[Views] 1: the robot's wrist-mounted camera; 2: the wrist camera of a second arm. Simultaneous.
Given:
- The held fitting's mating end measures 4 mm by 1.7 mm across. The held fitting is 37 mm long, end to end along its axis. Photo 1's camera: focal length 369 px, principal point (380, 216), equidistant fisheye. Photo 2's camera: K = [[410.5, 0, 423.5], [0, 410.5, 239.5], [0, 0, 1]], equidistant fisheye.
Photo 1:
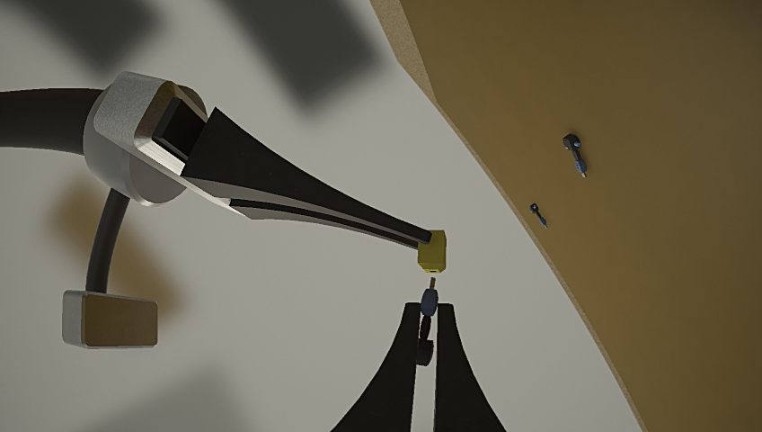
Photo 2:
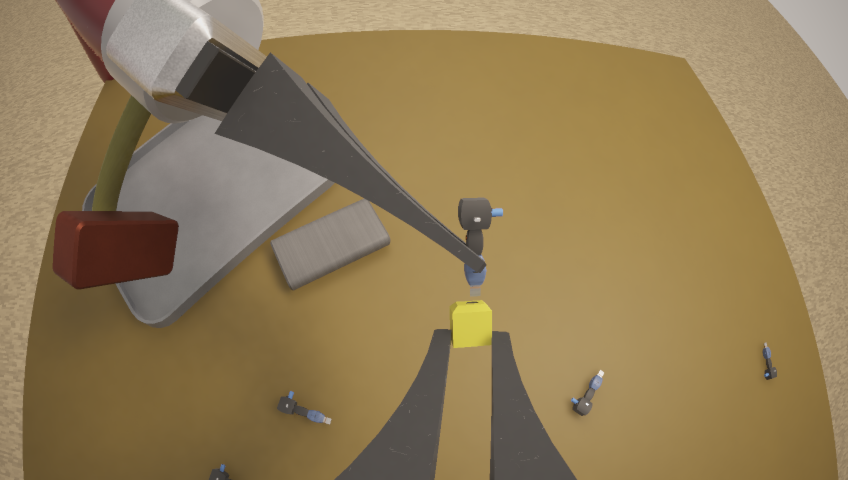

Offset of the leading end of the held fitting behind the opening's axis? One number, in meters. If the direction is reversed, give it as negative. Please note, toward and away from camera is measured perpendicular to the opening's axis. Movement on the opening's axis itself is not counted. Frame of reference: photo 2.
+0.0004

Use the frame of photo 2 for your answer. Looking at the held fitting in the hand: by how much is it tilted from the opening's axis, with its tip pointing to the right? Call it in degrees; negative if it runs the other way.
-1

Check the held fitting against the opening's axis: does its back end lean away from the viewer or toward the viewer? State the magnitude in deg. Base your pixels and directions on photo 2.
7 degrees toward

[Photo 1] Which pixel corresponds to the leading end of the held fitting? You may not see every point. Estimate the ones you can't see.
(433, 277)

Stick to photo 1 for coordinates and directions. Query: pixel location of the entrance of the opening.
(433, 271)

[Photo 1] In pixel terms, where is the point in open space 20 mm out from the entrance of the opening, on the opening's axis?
(431, 318)

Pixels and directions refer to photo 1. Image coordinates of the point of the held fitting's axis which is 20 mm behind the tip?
(426, 324)

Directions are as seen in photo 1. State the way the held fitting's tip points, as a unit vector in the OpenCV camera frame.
[0.18, -0.95, 0.26]

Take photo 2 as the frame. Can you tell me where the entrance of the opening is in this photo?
(472, 302)

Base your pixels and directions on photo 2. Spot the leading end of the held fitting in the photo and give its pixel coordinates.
(474, 295)

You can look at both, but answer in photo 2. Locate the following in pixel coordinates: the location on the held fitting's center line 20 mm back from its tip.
(474, 245)

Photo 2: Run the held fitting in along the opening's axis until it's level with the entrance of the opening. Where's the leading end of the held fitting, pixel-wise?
(475, 302)

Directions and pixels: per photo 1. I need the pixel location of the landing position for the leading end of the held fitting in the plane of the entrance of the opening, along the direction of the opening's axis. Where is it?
(433, 271)

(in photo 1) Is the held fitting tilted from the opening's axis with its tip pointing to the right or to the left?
right

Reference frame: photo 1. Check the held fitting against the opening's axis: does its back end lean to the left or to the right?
left
